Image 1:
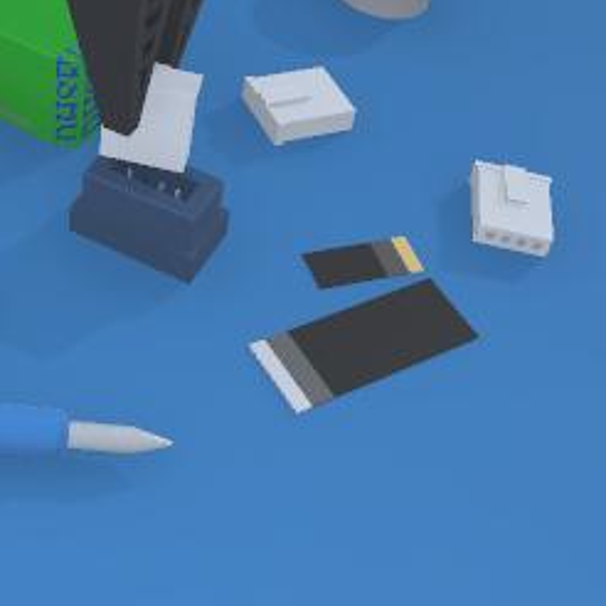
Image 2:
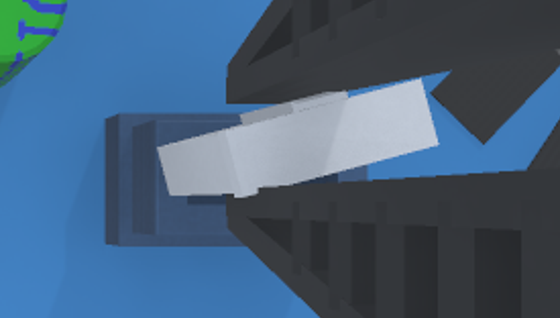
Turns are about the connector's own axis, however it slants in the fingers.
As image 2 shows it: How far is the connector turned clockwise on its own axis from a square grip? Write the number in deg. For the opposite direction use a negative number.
-15.0
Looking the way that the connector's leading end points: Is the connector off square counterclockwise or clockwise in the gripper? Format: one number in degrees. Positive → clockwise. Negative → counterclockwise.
-15.0
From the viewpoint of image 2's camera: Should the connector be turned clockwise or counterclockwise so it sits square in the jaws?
clockwise
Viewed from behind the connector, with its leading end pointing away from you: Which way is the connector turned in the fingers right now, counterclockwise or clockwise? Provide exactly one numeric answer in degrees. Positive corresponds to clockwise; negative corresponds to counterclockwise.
-15.0
